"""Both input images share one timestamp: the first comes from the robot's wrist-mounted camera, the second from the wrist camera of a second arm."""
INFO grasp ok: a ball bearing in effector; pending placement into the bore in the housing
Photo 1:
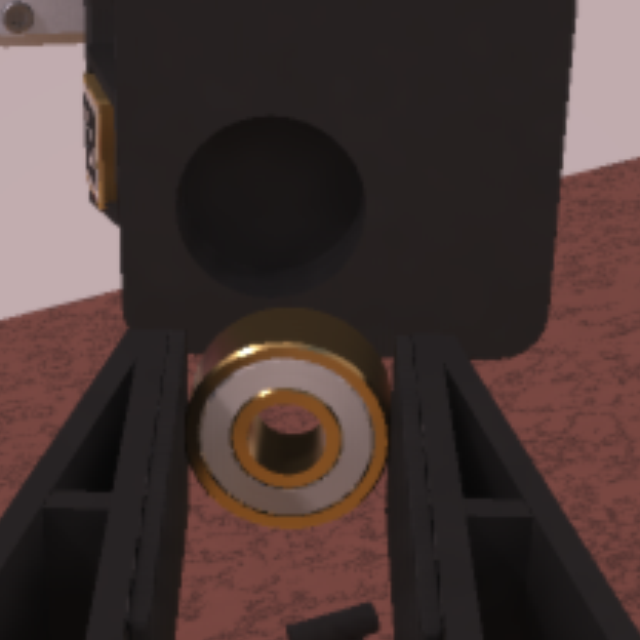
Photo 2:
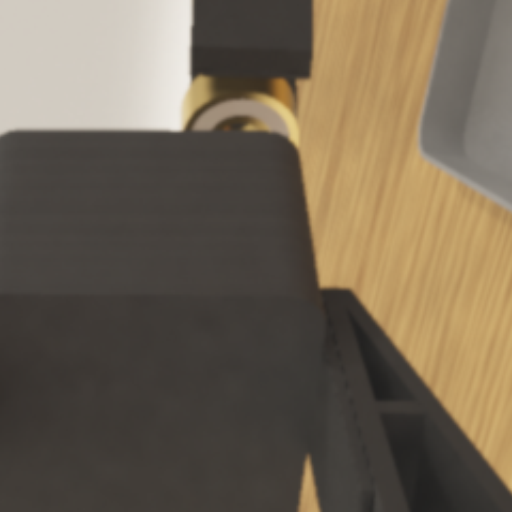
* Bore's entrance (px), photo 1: (270, 209)
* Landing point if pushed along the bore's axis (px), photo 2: (248, 237)
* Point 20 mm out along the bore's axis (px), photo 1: (266, 291)
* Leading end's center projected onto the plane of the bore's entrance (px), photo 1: (293, 301)

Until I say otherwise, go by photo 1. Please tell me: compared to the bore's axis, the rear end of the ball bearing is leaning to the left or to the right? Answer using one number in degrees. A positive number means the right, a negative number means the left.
-3
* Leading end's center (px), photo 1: (291, 399)
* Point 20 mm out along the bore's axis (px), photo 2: (175, 133)

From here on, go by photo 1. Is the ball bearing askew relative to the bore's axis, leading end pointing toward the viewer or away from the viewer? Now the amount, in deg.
0°
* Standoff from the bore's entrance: 21.3 mm
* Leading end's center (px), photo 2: (239, 141)
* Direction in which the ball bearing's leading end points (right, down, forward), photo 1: [0.08, -0.47, 0.88]
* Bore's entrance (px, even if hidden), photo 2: (178, 222)
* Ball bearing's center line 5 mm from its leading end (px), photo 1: (288, 426)
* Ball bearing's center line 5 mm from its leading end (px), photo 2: (238, 120)

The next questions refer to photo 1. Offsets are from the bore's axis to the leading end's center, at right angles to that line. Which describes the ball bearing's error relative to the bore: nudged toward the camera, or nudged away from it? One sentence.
It's nudged away from the camera.

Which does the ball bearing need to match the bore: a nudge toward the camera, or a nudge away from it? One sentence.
It needs a nudge toward the camera.

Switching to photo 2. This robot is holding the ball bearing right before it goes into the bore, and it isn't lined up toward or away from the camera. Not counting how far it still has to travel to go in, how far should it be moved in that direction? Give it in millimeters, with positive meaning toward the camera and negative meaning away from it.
+3.0 mm

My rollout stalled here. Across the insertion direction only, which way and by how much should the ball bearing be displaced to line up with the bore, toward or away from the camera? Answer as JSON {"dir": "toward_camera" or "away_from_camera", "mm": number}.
{"dir": "toward_camera", "mm": 3.0}
